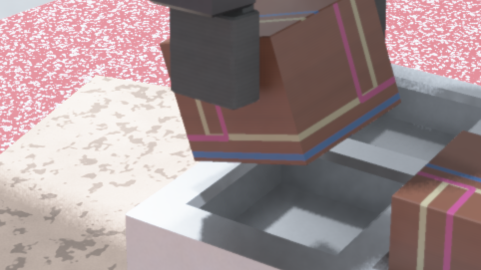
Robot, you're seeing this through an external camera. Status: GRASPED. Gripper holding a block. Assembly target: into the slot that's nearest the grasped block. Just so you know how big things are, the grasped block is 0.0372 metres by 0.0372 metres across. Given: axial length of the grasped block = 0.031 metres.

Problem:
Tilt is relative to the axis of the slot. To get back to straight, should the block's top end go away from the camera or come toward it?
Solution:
Toward
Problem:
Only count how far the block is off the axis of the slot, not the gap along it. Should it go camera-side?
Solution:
Yes.
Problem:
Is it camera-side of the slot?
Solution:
No.
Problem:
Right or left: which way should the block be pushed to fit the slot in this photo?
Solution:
It should be pushed to the right.
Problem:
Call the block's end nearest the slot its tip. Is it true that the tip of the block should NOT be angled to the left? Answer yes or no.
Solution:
no
